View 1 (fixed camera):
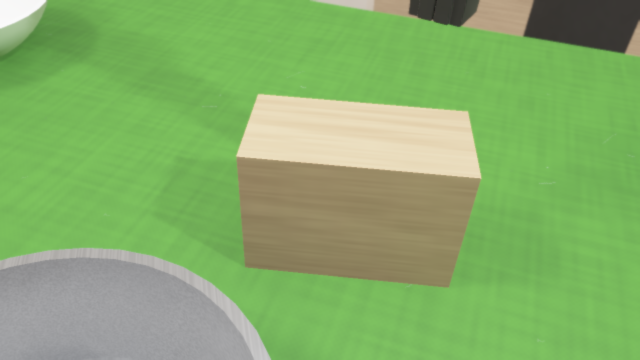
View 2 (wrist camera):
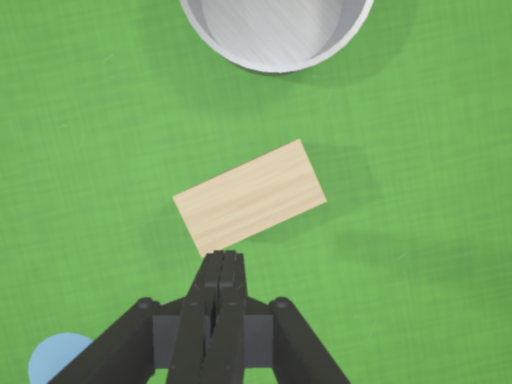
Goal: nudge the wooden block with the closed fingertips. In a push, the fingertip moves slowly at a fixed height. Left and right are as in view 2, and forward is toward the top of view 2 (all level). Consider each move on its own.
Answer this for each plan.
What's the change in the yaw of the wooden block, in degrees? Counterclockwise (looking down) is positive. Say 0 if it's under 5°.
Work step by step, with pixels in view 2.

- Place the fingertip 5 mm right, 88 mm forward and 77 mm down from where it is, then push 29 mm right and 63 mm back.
Center of mass: (249, 194)
Path: (238, 101) to (282, 198)
Looking along the push, its line passes 18 mm left of the center of mass.
Pushing on the left turns it clockwise.
Answer: -50

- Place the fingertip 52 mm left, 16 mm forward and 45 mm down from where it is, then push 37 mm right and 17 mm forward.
Center of mass: (249, 194)
Path: (138, 220) to (203, 190)
Looking along the push, its line passes 14 mm left of the center of mass.
Pushing on the left turns it clockwise.
Answer: -16

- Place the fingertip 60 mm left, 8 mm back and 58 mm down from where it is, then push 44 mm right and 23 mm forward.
Center of mass: (249, 194)
Path: (132, 255) to (203, 218)
The line of the push goes through the center of mass.
That leaves almost no lever to turn it.
Answer: 0

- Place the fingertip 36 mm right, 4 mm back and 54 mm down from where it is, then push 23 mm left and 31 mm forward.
Center of mass: (249, 194)
Path: (290, 250) to (252, 199)
The line of the push goes through the center of mass.
That leaves almost no lever to turn it.
Answer: 0

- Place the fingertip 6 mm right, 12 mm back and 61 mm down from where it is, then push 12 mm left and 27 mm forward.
Center of mass: (249, 194)
Path: (240, 260) to (220, 218)
Looking along the push, its line passes 23 mm left of the center of mass.
Pushing on the left turns it clockwise.
Answer: -26
